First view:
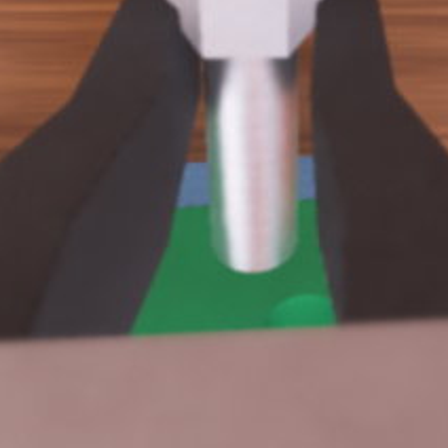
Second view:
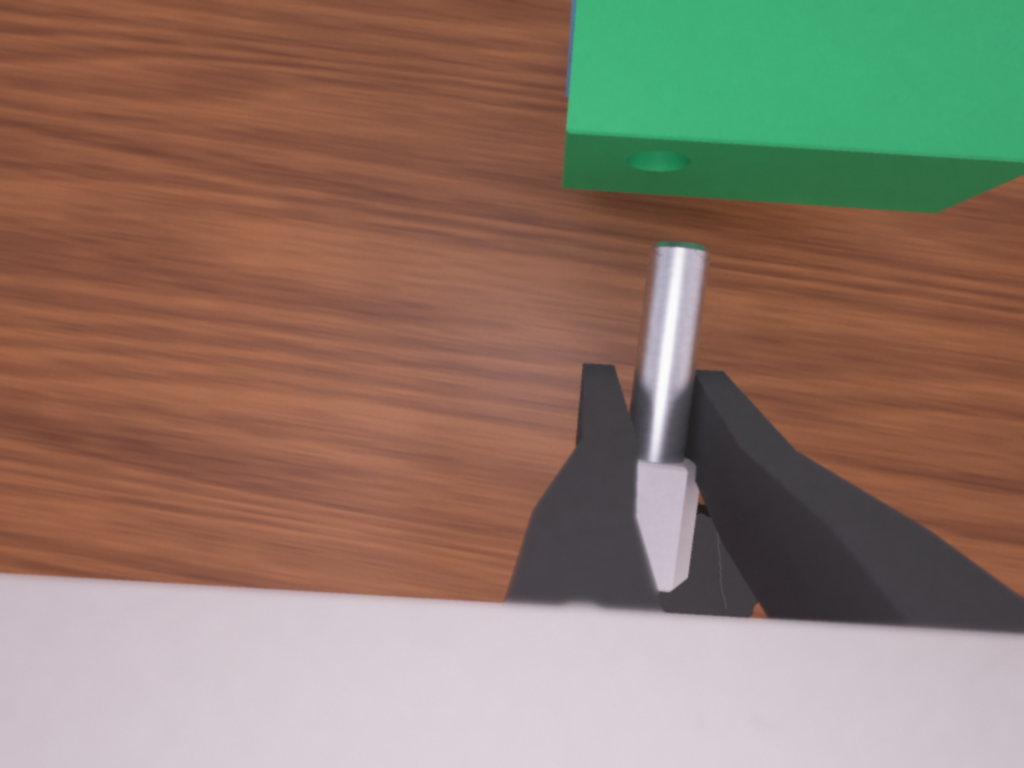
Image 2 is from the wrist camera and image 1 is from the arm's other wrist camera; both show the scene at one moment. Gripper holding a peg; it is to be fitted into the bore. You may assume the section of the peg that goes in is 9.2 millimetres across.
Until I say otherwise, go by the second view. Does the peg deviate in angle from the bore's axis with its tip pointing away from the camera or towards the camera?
towards
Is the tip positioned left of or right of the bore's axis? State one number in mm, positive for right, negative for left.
4
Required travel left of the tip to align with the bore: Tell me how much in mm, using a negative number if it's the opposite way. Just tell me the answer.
4
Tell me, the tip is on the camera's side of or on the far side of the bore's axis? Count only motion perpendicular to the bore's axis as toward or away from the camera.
far side
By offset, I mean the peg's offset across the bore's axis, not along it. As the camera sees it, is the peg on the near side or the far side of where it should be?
the far side
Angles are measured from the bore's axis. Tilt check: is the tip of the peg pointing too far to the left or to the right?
right
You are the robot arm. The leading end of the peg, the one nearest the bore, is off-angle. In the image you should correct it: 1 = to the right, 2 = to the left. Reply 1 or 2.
2
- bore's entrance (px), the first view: [305, 331]
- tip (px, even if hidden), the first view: [255, 243]
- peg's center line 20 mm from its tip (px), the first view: [251, 110]
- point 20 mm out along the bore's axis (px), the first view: [299, 220]
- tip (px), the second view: [680, 245]
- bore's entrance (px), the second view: [658, 161]
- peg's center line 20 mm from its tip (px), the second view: [664, 374]
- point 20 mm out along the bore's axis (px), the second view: [647, 296]
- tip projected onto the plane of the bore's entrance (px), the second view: [686, 171]
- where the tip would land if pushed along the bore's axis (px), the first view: [260, 304]
